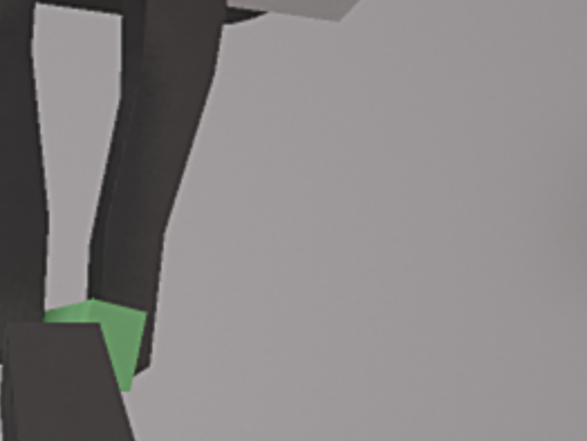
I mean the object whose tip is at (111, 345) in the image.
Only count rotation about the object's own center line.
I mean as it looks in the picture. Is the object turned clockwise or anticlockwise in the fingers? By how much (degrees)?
7 degrees clockwise
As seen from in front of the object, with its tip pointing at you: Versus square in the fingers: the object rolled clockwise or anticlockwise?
Clockwise
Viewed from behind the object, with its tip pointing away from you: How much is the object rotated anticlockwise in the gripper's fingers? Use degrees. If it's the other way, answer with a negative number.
7
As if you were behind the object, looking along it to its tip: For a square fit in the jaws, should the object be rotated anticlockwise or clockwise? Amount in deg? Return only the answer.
7 degrees clockwise
